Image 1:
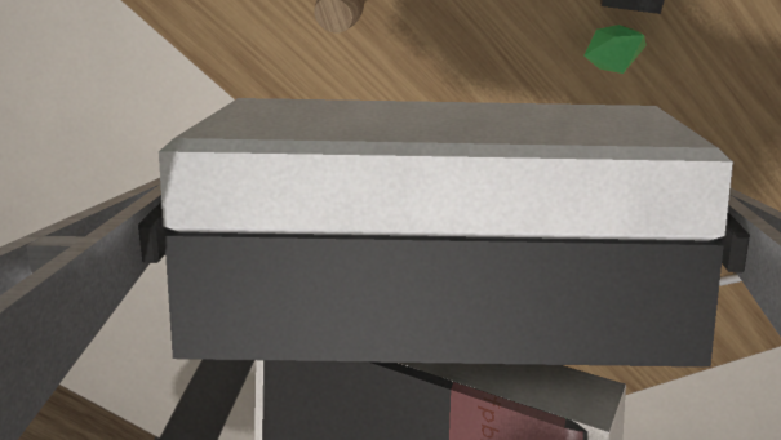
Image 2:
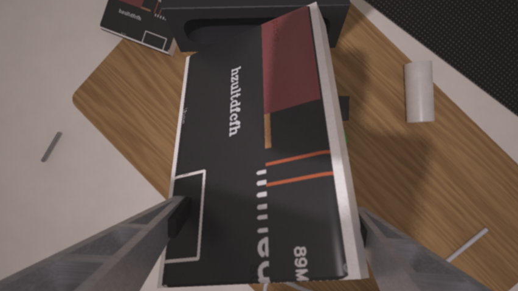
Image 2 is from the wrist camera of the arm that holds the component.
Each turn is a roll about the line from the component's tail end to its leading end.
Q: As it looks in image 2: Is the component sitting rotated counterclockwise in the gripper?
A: Yes
